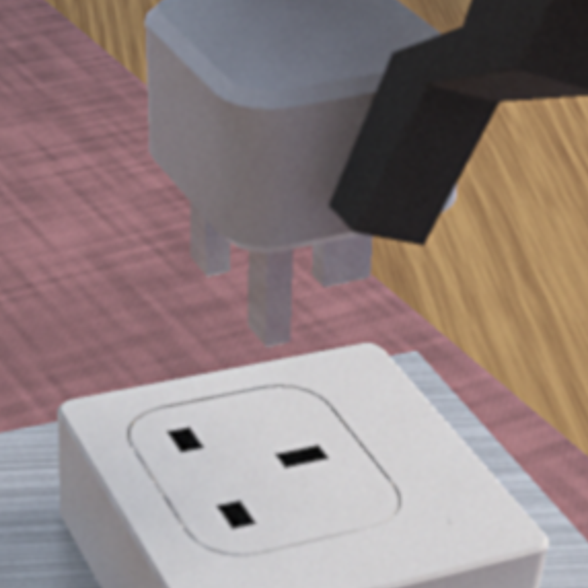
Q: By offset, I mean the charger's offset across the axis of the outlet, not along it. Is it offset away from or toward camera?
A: Toward
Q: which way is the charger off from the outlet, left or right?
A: right
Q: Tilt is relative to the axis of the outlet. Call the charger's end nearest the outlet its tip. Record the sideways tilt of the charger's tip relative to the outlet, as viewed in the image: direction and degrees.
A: Right, 3°
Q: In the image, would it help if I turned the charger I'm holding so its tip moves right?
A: No
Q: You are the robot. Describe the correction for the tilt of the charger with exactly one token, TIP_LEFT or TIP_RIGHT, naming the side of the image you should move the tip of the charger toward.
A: TIP_LEFT
